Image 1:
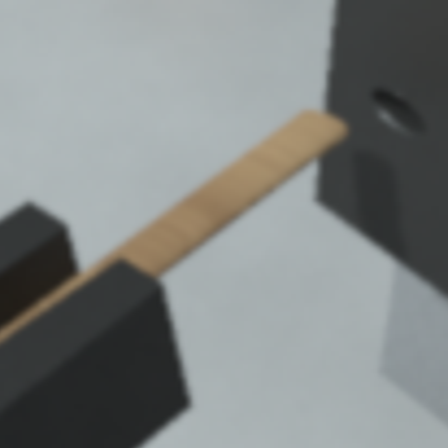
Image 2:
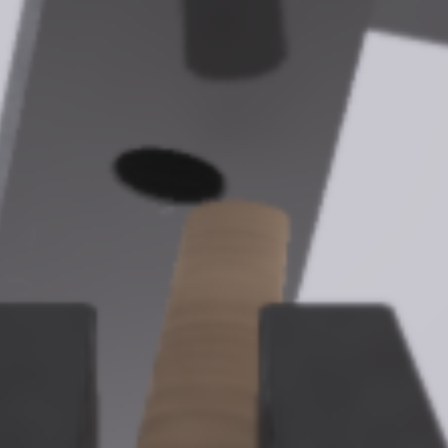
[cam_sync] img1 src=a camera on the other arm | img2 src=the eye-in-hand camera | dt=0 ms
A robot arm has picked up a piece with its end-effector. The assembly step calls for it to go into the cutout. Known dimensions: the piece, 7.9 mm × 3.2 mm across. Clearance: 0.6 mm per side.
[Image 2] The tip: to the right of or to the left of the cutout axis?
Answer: Right
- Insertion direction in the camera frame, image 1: [0.76, -0.47, 0.46]
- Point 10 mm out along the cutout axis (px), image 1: (343, 147)
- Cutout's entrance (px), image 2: (169, 176)
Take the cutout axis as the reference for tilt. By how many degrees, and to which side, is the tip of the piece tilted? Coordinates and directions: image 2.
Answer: 4° to the right
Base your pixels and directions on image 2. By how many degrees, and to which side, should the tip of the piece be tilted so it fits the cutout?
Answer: 4° to the left
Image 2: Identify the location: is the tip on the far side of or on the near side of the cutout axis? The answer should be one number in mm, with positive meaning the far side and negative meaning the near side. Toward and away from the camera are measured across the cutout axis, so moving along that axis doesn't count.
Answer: 0.4
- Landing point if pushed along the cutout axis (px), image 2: (237, 181)
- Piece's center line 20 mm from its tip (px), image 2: (221, 326)
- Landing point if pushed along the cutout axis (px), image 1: (366, 96)
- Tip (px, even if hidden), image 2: (238, 217)
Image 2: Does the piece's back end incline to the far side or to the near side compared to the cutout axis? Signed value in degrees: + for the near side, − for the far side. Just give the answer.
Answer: 1
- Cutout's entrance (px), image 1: (398, 112)
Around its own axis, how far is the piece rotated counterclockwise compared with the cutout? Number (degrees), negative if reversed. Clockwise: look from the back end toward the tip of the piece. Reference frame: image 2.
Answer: 12
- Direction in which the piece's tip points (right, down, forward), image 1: [0.71, -0.51, 0.49]
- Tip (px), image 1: (327, 121)
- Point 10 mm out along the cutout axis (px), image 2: (167, 225)
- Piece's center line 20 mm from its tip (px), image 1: (221, 199)
